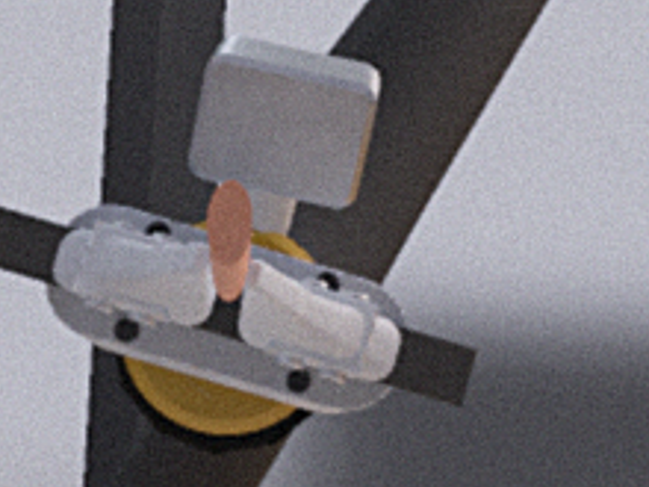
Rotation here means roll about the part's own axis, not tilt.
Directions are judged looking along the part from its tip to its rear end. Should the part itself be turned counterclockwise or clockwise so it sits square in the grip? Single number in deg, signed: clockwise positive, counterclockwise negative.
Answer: 14

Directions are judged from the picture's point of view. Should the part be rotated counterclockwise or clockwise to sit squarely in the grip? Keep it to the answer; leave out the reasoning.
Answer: Clockwise

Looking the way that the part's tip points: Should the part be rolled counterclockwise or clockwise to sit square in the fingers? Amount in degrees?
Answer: Counterclockwise, 14°

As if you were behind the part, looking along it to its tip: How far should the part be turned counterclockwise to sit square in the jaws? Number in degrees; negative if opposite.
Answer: 14
